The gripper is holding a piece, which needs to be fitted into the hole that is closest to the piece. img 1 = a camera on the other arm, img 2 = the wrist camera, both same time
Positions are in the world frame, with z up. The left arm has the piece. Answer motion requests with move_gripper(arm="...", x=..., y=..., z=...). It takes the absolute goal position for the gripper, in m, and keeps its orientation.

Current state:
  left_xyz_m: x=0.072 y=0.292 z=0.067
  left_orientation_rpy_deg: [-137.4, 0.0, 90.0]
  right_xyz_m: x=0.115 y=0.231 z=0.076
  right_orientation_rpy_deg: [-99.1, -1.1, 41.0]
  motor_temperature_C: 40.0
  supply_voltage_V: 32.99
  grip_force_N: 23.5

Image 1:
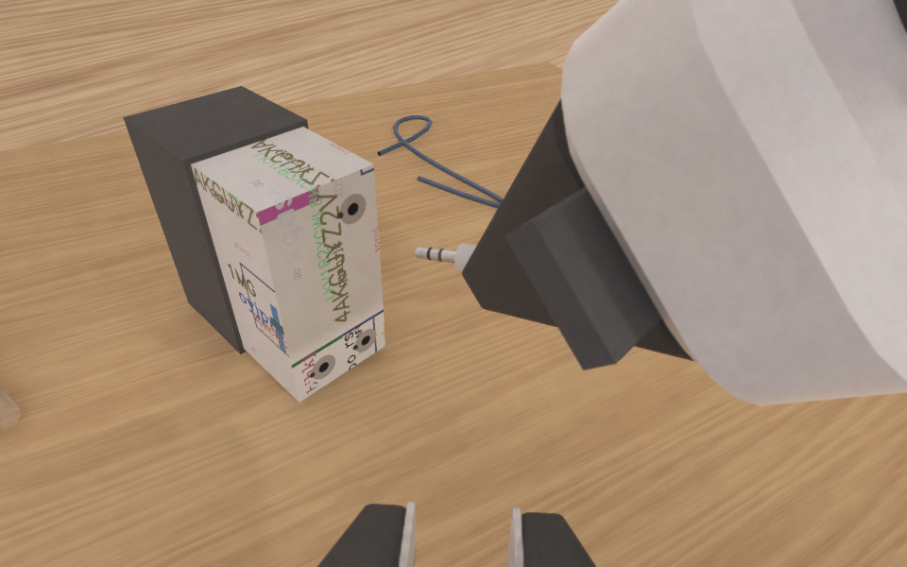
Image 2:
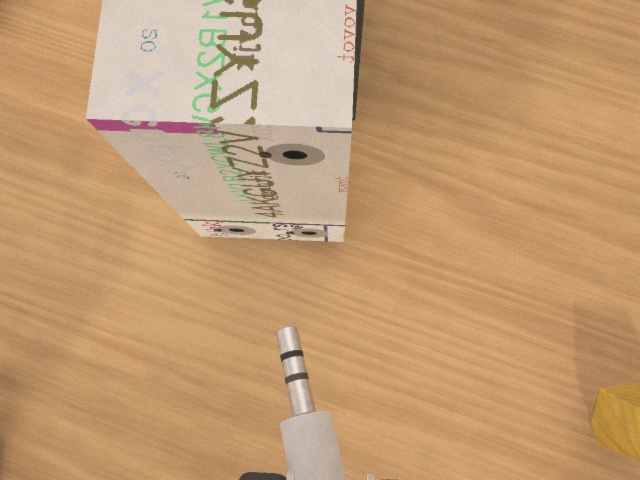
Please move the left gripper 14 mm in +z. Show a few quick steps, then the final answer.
Now at x=0.072 y=0.292 z=0.067
Move by x=0.000 y=0.000 z=0.014
x: 0.072 + 0.000 = 0.072
y: 0.292 + 0.000 = 0.292
z: 0.067 + 0.014 = 0.081
Final answer: move_gripper(arm="left", x=0.072, y=0.292, z=0.081)
